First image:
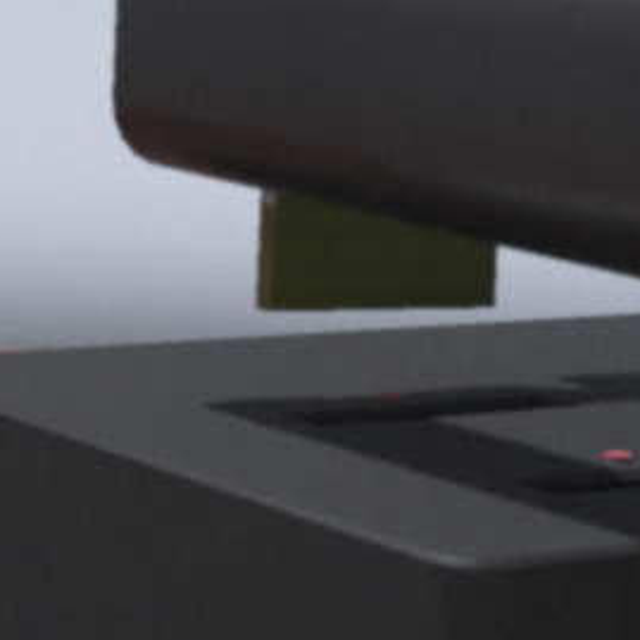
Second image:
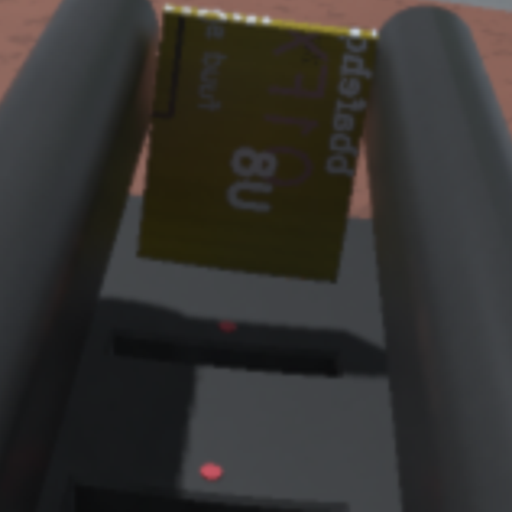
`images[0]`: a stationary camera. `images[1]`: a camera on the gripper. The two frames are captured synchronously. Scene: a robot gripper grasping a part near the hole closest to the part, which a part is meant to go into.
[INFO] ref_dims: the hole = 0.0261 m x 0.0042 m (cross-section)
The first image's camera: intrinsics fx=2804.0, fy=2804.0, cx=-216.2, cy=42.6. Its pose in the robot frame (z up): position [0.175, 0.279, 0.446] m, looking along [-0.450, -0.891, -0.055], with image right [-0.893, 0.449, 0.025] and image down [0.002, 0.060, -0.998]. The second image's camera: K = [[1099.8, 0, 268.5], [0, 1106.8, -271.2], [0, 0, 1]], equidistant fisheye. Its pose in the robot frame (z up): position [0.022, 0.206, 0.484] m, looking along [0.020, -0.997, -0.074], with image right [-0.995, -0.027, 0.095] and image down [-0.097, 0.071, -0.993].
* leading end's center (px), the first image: [377, 309]
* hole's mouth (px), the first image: [434, 410]
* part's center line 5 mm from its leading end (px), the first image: [380, 250]
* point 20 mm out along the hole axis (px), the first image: [443, 169]
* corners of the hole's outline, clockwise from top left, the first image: [290, 415], [539, 396], [573, 405], [323, 424]
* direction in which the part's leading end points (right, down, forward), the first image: [-0.04, 1.00, 0.01]
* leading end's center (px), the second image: [236, 268]
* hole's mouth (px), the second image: [224, 354]
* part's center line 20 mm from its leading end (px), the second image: [257, 119]
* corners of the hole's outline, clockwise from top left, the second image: [114, 331], [336, 354], [337, 374], [109, 351]
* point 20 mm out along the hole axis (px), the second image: [239, 210]
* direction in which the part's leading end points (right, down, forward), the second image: [-0.13, 0.99, 0.04]
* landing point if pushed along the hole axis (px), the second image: [231, 316]
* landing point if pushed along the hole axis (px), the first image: [374, 392]
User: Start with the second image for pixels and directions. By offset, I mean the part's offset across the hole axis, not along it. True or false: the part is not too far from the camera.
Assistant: False
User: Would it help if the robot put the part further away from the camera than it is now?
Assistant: No
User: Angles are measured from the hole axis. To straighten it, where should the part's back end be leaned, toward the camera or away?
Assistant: It should be leaned toward the camera.
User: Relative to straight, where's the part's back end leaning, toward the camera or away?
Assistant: It's leaning away from the camera.
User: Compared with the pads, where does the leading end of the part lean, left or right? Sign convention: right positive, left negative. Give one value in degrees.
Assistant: -2.5
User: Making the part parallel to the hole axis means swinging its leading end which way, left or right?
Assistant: right
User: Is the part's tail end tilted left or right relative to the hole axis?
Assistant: right
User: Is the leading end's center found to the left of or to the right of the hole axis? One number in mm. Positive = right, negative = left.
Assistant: +0.4
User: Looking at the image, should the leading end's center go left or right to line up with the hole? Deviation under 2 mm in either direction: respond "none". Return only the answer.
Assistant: none
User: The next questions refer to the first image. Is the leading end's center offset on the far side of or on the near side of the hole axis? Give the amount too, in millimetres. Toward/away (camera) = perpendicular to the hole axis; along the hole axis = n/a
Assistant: far side, 6.7 mm
